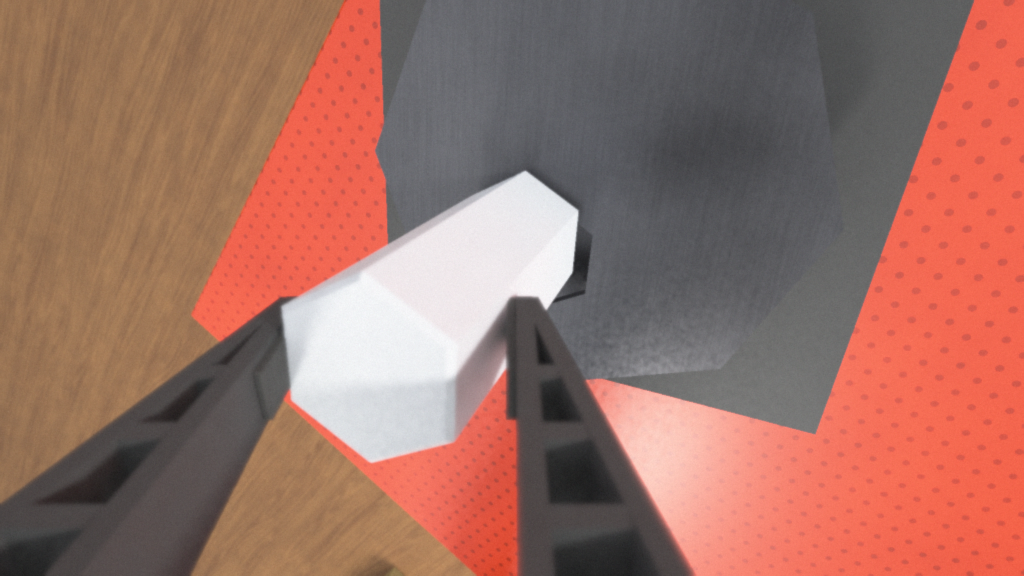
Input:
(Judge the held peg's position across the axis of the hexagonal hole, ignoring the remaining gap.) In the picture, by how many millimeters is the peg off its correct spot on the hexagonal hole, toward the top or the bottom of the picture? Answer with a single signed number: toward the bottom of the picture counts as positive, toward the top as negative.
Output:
-7.6 mm
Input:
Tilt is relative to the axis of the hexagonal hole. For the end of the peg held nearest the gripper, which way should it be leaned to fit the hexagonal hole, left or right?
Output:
left
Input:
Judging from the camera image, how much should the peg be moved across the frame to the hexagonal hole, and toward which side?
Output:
3.4 mm toward the right
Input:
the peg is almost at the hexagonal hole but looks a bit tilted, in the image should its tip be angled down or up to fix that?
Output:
its tip should be angled up.
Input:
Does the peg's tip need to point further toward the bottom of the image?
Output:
No
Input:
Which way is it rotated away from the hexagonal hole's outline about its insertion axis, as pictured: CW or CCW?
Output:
CCW
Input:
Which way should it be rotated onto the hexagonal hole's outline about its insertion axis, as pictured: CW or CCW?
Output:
CW
